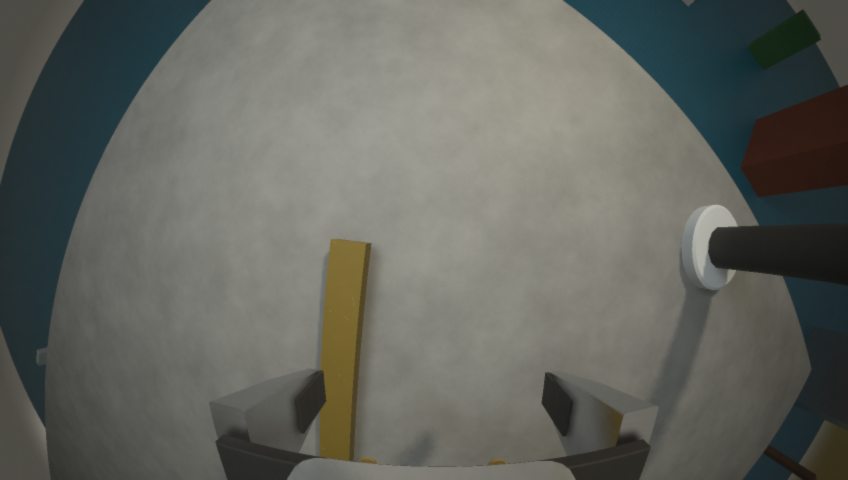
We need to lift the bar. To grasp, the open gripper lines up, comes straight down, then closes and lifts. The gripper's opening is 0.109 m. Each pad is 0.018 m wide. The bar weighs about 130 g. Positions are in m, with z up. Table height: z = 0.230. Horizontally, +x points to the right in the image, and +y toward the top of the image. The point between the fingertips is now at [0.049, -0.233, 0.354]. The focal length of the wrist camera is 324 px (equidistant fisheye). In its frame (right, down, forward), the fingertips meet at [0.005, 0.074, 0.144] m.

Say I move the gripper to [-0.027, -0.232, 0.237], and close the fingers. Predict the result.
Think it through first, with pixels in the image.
Open fingertips: [287, 320] and [408, 326]
Their height above the table: 0.007 m
Way in: clear.
The fingers overlap it by 0.014 m from their tips.
Width at the pads: 0.031 m
Once gripped, the pads press on it about 5° from head-on.
Weight: about 130 g
Center of mass: [339, 374], 0.047 m horizontally from the middle of where it's gripped
The pads can hold that.
Answer: It's held firmly, and lifts cleanly.
